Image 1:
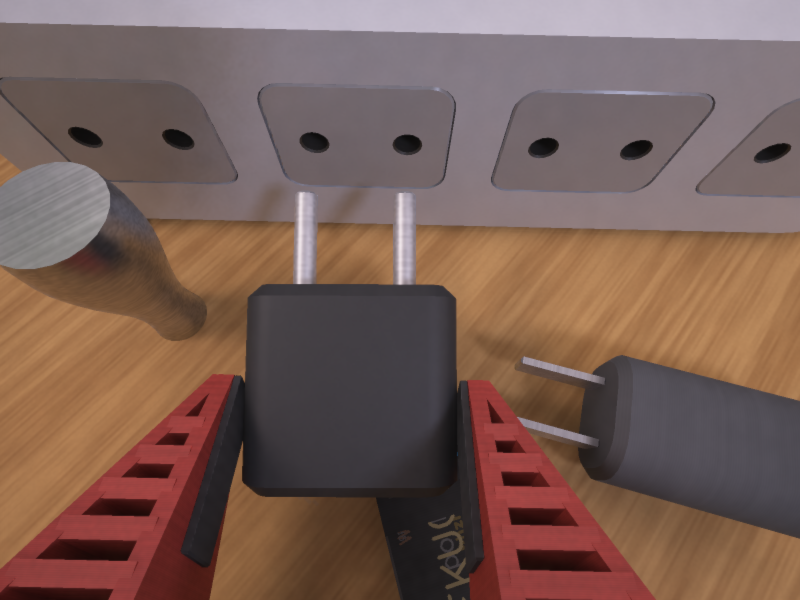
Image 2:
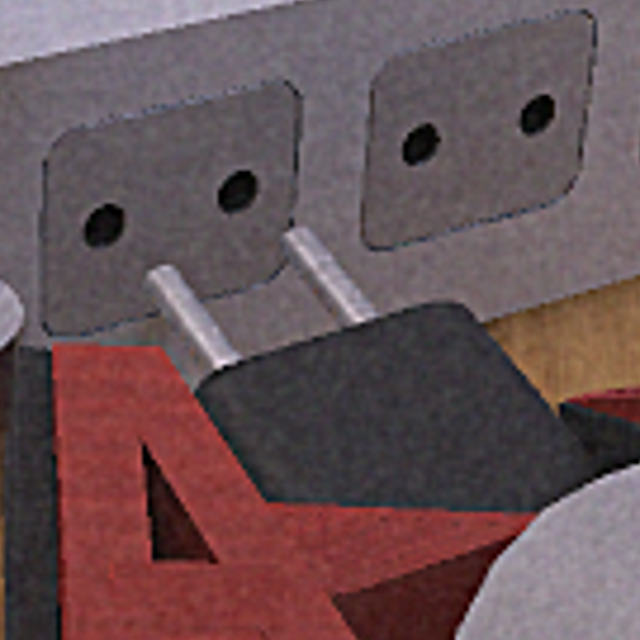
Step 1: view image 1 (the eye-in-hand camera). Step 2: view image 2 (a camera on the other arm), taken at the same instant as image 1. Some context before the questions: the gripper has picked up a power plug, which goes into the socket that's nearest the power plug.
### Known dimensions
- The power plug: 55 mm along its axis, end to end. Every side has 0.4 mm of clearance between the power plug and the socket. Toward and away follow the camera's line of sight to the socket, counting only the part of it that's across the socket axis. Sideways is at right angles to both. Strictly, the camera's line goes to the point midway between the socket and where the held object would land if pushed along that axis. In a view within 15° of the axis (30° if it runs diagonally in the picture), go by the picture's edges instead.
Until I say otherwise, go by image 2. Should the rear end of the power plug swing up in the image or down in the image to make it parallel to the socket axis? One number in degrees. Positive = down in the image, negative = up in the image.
-11
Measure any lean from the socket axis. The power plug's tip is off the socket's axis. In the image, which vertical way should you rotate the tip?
Down
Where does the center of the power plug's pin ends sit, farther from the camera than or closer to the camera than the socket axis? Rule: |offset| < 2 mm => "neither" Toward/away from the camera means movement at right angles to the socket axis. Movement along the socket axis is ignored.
neither
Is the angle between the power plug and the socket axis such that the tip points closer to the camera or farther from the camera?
closer
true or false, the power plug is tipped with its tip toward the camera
true
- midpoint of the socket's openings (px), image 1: [360, 144]
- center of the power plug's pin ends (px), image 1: [355, 193]
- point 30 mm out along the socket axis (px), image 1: [351, 276]
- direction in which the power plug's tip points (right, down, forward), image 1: [0.00, -1.00, 0.08]
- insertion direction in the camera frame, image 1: [0.02, -0.93, 0.38]
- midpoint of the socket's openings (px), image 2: [172, 209]
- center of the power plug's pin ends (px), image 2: [226, 255]
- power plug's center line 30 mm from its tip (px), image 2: [373, 449]
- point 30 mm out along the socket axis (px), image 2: [317, 330]
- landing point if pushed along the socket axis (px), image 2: [170, 208]
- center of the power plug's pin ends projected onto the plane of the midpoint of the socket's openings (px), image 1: [359, 143]
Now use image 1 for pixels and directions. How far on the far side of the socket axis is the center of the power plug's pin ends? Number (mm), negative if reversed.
-0.1
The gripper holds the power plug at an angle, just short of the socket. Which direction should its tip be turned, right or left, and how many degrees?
Right, 3 degrees
